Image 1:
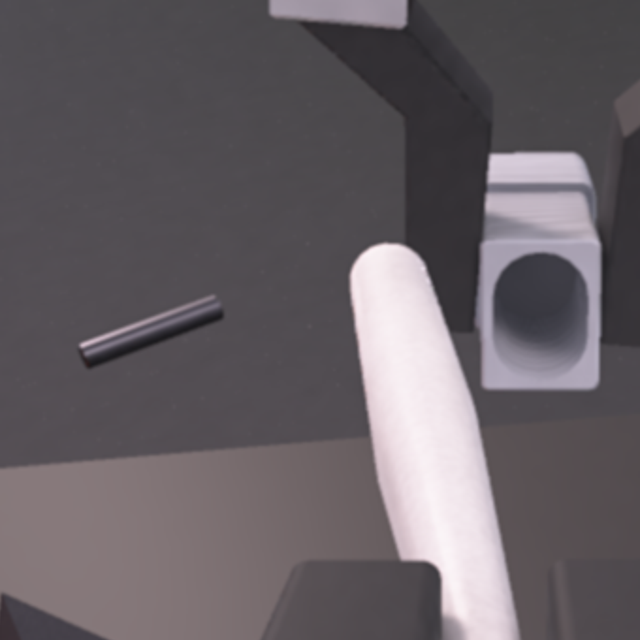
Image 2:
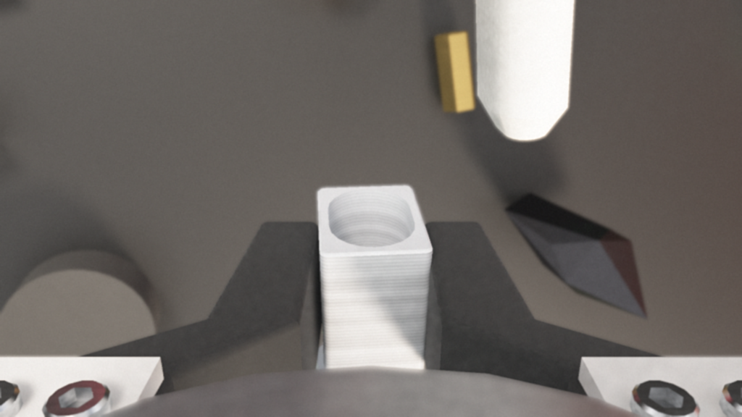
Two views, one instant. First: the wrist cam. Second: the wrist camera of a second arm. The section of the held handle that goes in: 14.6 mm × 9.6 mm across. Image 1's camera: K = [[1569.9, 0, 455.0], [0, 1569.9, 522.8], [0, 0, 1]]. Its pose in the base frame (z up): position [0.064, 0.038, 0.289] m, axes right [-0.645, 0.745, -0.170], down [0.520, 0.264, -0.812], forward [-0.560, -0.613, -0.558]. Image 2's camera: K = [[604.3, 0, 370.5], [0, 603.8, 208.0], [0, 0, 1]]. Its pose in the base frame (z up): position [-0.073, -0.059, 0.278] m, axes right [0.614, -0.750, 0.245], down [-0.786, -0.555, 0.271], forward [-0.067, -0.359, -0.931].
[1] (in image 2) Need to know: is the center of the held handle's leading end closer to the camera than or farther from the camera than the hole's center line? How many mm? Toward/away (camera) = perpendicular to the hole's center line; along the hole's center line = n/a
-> Closer, 3.1 mm
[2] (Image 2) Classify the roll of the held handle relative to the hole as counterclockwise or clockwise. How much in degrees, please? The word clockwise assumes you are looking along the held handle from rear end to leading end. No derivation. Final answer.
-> Counterclockwise, 5.7°
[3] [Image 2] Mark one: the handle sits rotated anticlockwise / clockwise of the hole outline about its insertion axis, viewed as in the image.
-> anticlockwise
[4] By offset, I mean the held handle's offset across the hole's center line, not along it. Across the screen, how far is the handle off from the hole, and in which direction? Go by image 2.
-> 20.8 mm to the right
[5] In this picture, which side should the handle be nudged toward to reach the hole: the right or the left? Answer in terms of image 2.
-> It should be nudged toward the left.
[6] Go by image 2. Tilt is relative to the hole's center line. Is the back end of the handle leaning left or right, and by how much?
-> Left, 6.5°
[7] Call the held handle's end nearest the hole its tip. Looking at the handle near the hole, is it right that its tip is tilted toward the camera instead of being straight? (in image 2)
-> No
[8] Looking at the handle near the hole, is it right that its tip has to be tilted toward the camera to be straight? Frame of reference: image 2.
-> Yes
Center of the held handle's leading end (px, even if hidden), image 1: (389,294)
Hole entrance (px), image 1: (540,317)
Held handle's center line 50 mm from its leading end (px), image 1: (419,415)
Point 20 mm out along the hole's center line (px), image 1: (544,357)
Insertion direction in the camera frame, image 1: [0.02, -0.38, 0.93]
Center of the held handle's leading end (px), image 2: (520,127)
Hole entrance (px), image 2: (370,215)
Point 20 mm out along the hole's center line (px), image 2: (371,93)
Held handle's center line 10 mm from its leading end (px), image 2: (521,54)
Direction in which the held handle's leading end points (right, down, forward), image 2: [0.10, 0.86, 0.49]
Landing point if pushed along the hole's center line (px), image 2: (505,236)
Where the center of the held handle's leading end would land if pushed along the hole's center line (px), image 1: (397,263)
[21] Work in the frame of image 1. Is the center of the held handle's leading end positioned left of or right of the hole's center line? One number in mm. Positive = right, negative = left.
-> -19.7
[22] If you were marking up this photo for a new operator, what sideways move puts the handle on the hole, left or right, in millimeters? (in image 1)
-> Right, 19.7 mm
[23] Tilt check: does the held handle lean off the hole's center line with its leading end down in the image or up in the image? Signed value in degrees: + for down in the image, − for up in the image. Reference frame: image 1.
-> 0.3
